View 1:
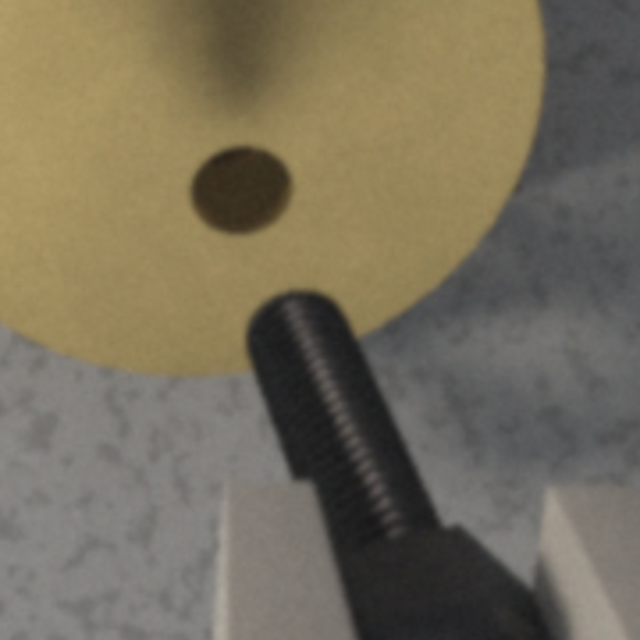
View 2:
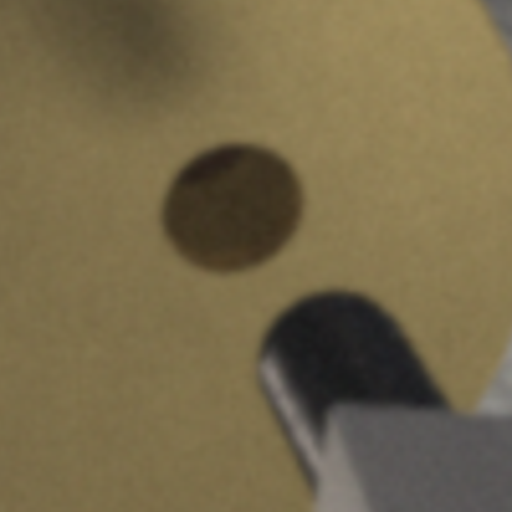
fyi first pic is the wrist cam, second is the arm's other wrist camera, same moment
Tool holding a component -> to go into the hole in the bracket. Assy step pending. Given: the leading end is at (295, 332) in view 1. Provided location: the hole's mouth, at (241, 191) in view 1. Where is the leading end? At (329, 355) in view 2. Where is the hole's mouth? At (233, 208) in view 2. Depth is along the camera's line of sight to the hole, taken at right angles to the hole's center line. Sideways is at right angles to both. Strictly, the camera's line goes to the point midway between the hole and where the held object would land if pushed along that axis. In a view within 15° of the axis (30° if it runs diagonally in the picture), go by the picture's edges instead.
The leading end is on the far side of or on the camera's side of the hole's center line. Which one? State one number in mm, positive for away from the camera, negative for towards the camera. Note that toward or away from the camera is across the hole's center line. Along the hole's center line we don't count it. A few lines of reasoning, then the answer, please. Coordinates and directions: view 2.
View 2: leading end at (329, 355), hole at (233, 208)
View 1: leading end at (295, 332), hole at (241, 191)
Let g be the gap along the axis, d the offset away from view 2's camera, and s the offset to the right in view 2
s ≈ 1.2 mm
In view 2 it looks 11.2 mm out along the axis: 0.51 g + 0.86 d - 0.01 s = 11.2
In view 1 it looks 2.1 mm across the axis (right is positive): -0.96 d + 0.28 s = 2.1
Solving: g = 25.1 mm, d = -1.8 mm
Answer: -1.8
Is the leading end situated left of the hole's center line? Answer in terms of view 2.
no
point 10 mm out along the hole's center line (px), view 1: (252, 242)
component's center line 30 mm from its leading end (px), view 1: (381, 542)
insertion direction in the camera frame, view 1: [-0.01, -0.47, 0.88]
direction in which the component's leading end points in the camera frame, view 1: [-0.09, -0.44, 0.89]
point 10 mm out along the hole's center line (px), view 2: (266, 273)
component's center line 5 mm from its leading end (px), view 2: (348, 389)
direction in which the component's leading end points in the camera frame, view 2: [-0.10, -0.29, 0.95]
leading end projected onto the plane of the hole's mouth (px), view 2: (237, 182)
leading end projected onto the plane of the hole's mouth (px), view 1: (262, 192)
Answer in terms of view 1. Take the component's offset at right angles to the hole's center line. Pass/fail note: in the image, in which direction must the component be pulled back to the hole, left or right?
Left
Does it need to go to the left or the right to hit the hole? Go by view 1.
left
